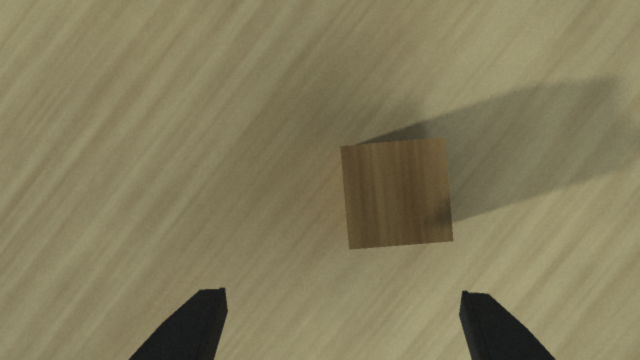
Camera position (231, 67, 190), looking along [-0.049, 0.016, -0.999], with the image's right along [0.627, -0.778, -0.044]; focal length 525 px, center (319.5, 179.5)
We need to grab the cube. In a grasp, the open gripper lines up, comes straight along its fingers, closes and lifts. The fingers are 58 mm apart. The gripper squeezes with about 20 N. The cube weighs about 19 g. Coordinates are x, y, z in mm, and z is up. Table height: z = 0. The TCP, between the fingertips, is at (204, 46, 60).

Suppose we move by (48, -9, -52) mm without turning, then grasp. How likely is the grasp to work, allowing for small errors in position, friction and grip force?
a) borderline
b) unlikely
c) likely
b

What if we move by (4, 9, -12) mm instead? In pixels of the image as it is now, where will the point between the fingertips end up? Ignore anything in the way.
(327, 256)

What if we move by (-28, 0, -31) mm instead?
(286, 343)

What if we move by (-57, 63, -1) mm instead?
(12, 314)

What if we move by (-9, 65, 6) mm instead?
(105, 165)
